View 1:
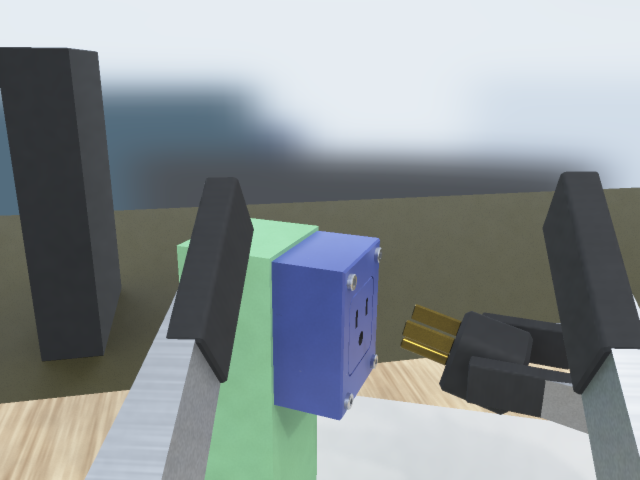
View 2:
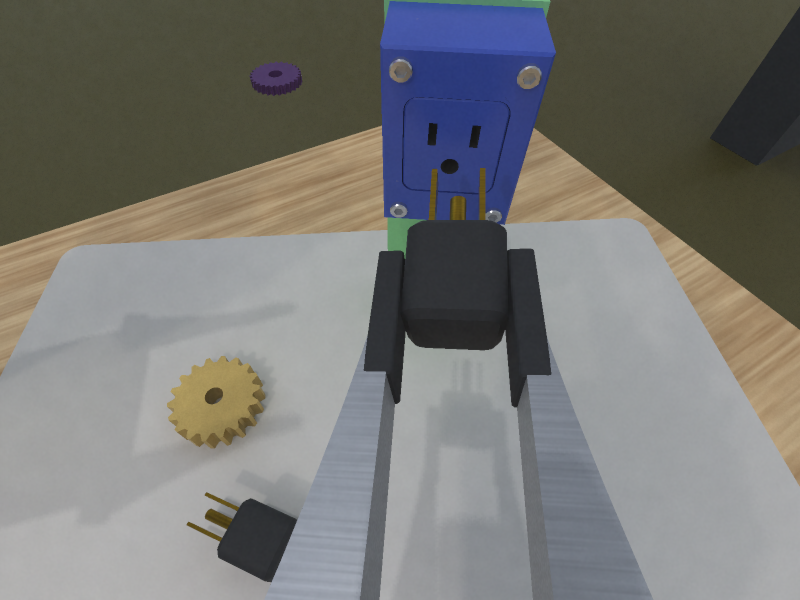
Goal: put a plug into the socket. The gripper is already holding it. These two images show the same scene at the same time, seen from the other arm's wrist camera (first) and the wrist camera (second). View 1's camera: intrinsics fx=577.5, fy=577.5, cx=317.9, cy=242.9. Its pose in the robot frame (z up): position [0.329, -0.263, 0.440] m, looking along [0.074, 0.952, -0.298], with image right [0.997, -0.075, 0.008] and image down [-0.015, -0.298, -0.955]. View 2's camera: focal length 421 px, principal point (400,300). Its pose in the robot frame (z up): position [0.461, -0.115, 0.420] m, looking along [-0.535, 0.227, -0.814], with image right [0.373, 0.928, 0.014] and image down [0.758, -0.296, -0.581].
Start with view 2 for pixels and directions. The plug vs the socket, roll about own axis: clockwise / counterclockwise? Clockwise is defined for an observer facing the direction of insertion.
Counterclockwise
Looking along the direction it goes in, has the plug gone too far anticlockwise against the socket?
Yes
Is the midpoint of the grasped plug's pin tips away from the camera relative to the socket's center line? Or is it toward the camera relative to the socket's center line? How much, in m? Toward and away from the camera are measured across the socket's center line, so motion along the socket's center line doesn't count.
0.0000 m
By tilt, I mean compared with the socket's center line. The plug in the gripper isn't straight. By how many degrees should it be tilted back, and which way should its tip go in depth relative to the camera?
13°, tip away from the camera
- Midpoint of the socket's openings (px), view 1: (361,324)
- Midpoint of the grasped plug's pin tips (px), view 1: (405,329)
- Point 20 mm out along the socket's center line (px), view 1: (411,333)
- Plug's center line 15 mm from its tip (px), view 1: (442,344)
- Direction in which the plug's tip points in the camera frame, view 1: [-0.90, -0.33, 0.28]
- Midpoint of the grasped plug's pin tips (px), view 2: (458,186)
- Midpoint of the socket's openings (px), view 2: (451,150)
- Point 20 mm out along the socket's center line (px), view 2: (451,193)
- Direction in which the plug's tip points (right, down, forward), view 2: [0.08, -0.92, 0.38]
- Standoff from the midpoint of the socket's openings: 0.0173 m
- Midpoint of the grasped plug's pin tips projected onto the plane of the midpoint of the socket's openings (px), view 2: (458,150)
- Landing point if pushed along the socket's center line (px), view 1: (362,322)
